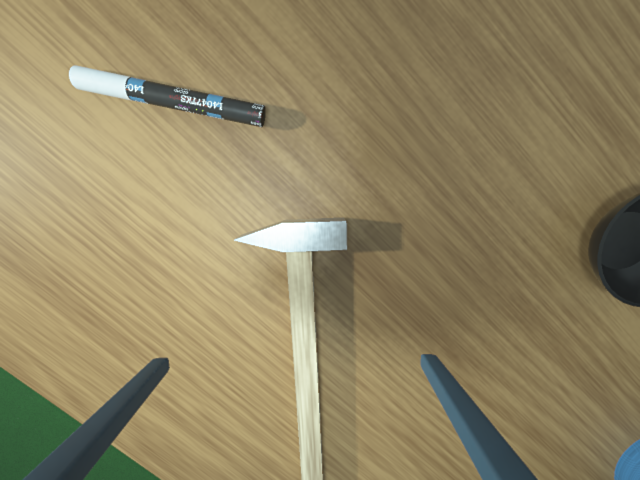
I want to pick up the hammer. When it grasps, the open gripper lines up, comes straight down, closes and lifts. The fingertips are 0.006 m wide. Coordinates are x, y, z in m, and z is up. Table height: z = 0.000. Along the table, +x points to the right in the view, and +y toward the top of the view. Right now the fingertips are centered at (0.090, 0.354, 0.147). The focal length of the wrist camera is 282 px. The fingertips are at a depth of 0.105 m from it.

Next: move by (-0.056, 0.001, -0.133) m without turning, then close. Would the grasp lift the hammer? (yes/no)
no
